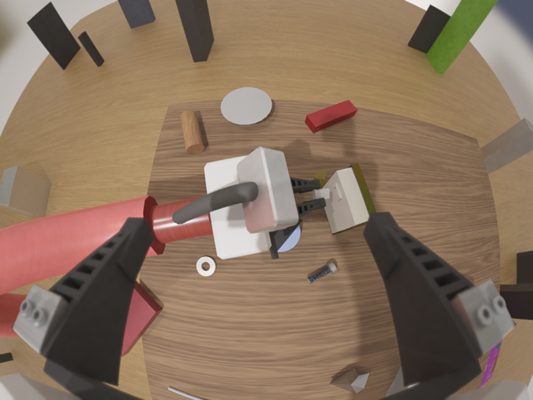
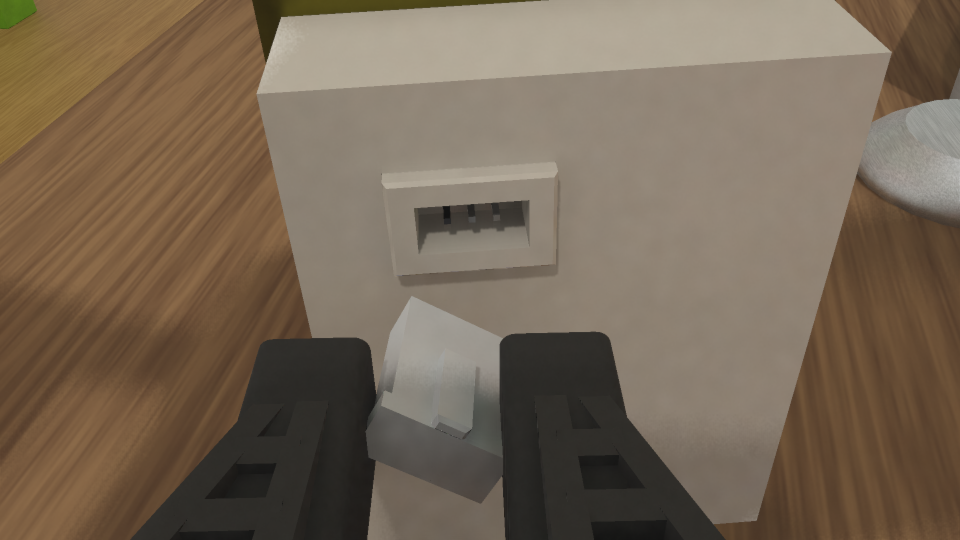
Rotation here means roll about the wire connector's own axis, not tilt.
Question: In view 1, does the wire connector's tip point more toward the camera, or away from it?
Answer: Away
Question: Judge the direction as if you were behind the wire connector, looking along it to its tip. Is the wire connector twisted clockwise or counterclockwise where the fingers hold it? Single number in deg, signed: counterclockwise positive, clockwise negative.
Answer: -29
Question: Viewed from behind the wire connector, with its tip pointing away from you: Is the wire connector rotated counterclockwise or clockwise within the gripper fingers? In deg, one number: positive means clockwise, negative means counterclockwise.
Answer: 29
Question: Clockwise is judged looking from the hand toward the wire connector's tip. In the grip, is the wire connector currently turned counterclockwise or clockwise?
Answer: Clockwise
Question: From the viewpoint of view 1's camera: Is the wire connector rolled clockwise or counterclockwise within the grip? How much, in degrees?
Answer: Clockwise, 29°
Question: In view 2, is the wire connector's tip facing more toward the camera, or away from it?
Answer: Away
